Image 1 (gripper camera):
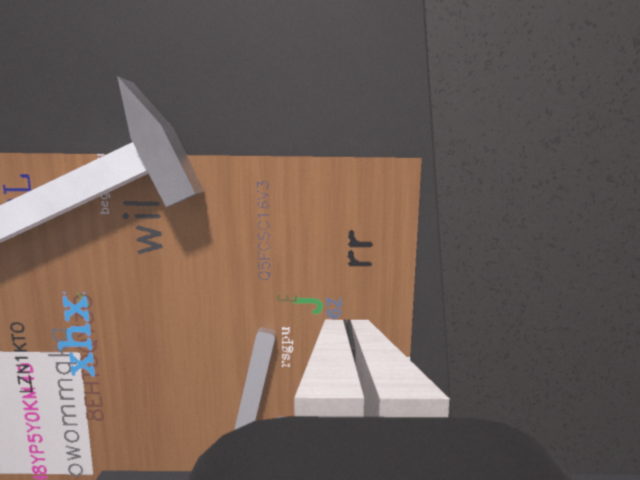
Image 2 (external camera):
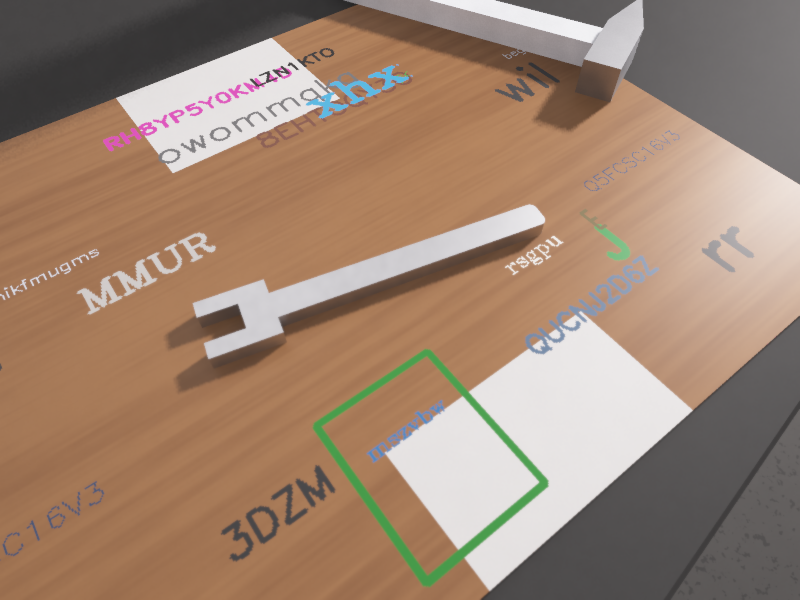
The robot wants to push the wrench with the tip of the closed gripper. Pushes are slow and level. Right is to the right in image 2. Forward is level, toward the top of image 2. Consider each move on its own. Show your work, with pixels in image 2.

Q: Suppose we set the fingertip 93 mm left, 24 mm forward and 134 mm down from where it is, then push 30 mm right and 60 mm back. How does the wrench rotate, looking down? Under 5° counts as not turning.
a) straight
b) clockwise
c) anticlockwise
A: Center of mass: (367, 278)
Path: (502, 189) to (582, 283)
Looking along the push, its line passes 85 mm left of the center of mass.
Pushing on the left turns it clockwise.
Answer: b

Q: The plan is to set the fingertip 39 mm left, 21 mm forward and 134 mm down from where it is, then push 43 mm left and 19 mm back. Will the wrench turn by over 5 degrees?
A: Center of mass: (367, 278)
Path: (609, 192) to (530, 220)
The line of the push goes through the center of mass.
That leaves almost no lever to turn it.
Answer: No.

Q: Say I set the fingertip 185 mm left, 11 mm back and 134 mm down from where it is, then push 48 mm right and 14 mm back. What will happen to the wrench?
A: Center of mass: (367, 278)
Path: (316, 243) to (418, 266)
Looking along the push, its line passes 13 mm left of the center of mass.
Pushing on the left turns it clockwise.
Answer: It slides, and turns clockwise by about 10° (seen from above).

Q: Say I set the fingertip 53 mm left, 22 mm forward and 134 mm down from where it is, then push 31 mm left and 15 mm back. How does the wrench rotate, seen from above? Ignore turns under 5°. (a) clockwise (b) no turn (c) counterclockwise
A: Center of mass: (367, 278)
Path: (581, 191) to (523, 213)
Looking along the push, its line passes 2 mm right of the center of mass.
That leaves almost no lever to turn it.
Answer: b

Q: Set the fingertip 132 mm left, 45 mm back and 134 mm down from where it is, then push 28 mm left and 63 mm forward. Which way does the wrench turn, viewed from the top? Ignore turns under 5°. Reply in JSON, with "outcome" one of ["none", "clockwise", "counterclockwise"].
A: Center of mass: (367, 278)
Path: (430, 300) to (372, 199)
Looking along the push, its line passes 21 mm right of the center of mass.
Pushing on the right turns it counterclockwise.
Answer: {"outcome": "counterclockwise"}

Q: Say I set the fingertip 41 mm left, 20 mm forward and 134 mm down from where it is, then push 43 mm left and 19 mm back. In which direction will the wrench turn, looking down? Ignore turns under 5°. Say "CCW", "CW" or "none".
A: Center of mass: (367, 278)
Path: (606, 195) to (526, 222)
The line of the push goes through the center of mass.
That leaves almost no lever to turn it.
Answer: none

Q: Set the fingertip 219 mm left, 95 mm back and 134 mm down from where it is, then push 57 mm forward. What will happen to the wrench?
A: Center of mass: (367, 278)
Path: (212, 405) to (236, 288)
Looking along the push, its line passes 59 mm left of the center of mass.
Pushing on the left turns it clockwise.
Answer: It slides, and turns clockwise by about 25° (seen from above).
